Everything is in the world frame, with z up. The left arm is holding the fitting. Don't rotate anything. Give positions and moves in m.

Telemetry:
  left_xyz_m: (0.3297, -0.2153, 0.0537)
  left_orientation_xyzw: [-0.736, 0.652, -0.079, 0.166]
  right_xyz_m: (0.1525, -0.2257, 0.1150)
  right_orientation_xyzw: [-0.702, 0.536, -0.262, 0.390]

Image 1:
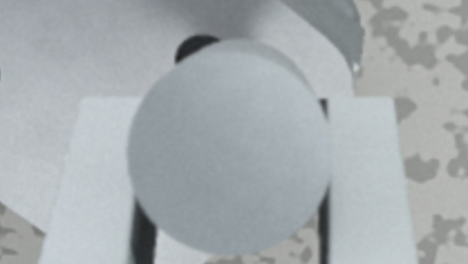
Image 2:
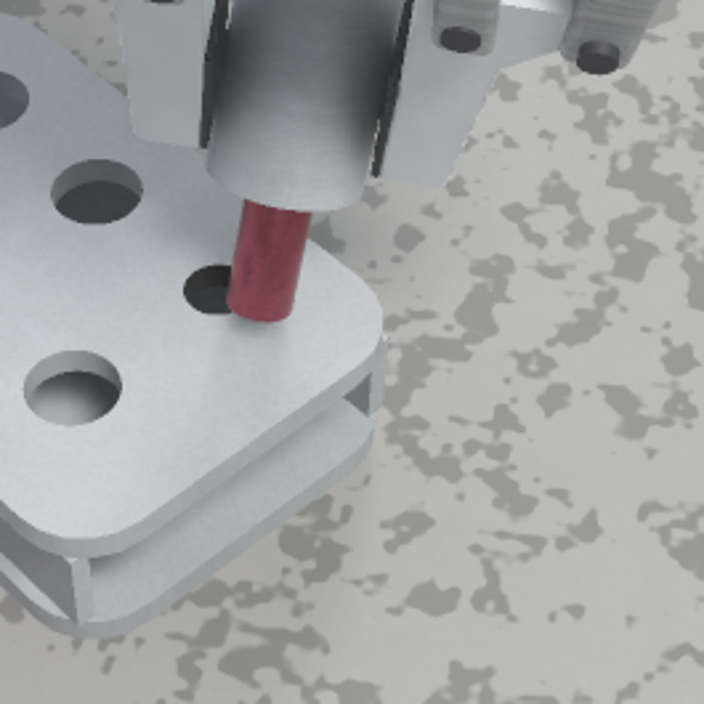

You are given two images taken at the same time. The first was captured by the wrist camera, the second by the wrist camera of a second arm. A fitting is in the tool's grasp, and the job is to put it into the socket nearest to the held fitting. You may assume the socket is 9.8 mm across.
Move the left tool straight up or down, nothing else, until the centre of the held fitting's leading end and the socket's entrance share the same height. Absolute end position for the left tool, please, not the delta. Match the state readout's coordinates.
(0.3297, -0.2153, 0.0508)
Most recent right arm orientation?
[-0.702, 0.536, -0.262, 0.390]
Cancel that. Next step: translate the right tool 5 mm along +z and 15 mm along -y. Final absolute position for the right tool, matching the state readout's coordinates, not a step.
(0.1525, -0.2407, 0.1200)
